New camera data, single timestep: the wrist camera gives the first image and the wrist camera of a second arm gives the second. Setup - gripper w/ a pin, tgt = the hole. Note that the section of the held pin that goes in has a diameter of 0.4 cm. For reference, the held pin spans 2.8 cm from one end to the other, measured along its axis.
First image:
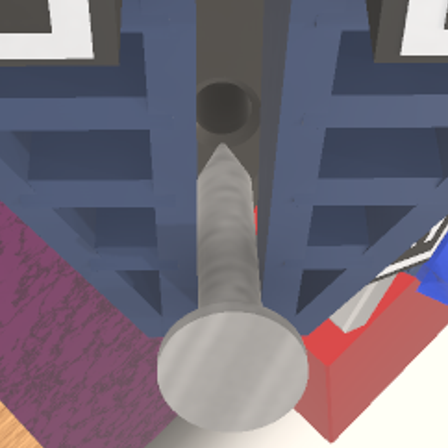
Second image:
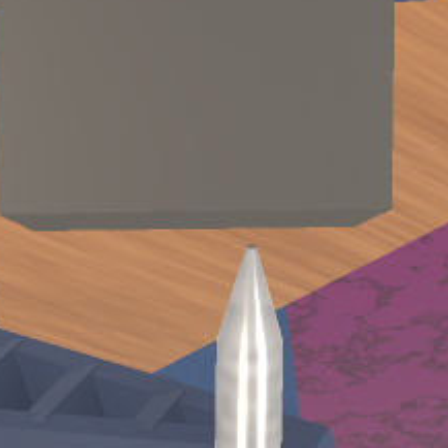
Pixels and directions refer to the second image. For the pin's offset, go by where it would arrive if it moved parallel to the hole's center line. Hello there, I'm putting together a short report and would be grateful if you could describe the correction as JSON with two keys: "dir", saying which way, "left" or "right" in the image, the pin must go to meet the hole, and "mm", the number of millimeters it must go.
{"dir": "left", "mm": 1}

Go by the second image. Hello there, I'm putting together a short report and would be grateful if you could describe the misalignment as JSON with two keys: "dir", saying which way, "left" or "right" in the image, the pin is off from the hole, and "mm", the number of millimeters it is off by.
{"dir": "right", "mm": 1}

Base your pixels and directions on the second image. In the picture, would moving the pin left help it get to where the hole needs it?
Yes
